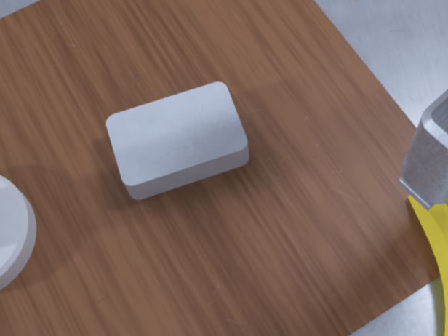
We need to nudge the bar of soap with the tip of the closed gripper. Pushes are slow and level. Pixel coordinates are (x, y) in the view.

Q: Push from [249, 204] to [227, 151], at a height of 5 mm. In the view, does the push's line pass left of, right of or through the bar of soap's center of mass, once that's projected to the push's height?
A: Right of it

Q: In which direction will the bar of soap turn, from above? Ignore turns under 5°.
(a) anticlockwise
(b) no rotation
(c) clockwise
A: a
